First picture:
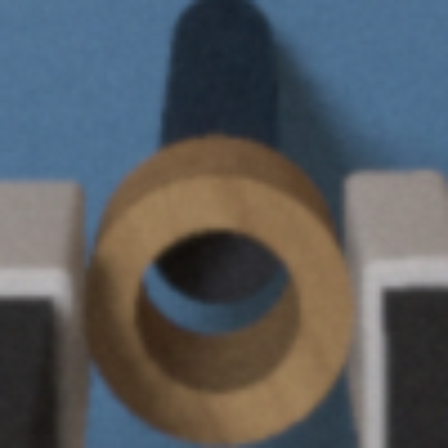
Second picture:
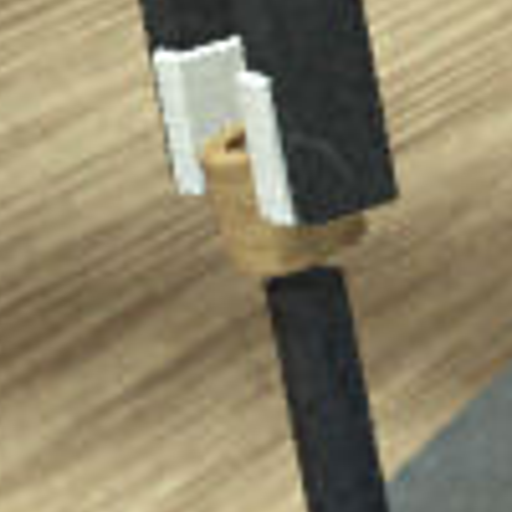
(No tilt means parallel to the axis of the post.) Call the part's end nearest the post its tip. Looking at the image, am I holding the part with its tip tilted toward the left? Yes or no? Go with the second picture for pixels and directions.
No
